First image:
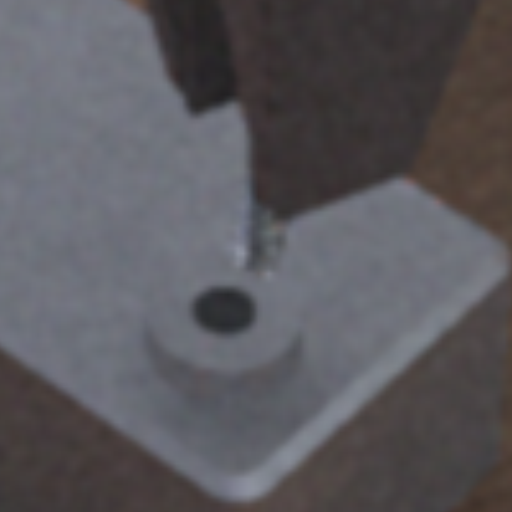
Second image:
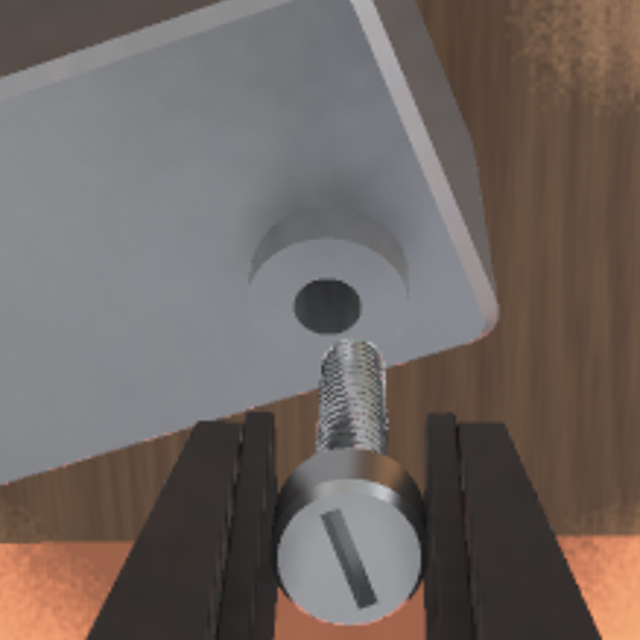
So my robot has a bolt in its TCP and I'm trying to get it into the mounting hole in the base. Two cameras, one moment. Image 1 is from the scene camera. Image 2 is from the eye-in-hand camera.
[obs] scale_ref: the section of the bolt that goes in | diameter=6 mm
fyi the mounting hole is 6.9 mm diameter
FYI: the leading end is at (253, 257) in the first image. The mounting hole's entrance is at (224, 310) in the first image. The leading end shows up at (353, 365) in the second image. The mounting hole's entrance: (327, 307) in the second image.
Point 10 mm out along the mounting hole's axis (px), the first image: (226, 243)
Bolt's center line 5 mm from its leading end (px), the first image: (262, 220)
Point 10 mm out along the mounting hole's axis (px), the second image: (323, 382)
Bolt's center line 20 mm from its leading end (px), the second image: (350, 519)
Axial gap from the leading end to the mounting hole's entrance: 9.7 mm
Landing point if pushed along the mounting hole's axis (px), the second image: (354, 293)
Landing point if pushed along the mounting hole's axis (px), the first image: (251, 322)

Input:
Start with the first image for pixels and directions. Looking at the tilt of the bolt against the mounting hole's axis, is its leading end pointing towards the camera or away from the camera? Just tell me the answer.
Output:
Towards

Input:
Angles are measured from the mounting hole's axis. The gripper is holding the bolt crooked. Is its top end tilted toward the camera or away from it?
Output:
away

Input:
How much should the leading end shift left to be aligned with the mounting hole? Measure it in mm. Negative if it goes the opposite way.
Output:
2.9

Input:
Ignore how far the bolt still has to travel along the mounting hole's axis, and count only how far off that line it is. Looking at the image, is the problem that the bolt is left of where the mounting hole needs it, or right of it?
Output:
It's right of it.

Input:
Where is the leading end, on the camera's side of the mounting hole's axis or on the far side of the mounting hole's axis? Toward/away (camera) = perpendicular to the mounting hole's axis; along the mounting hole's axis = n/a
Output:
Camera's side

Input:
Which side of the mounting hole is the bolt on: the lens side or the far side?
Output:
the lens side

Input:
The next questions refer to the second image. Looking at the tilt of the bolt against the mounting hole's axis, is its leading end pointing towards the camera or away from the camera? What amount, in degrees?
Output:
Away, 12°

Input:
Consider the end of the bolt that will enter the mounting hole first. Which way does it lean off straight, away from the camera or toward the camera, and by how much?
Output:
Away from the camera, 12°
